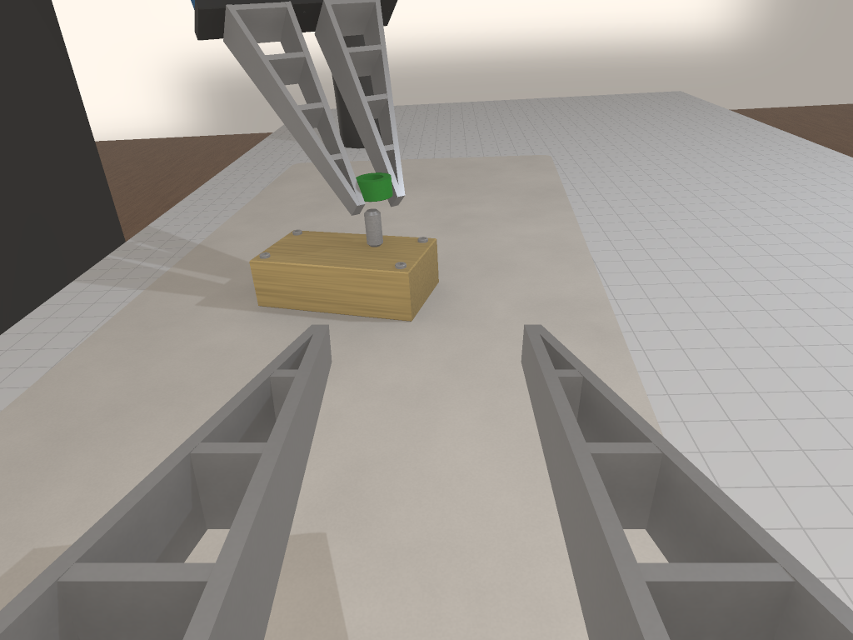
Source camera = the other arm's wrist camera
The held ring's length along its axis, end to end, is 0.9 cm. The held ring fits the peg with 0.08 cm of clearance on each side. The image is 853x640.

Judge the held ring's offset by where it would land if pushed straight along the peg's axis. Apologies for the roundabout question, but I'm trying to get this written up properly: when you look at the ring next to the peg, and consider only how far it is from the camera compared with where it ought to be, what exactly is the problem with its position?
It's too close to the camera
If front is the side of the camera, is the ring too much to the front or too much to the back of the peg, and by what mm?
Too much to the front, 3 mm.
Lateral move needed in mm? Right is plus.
-2 mm
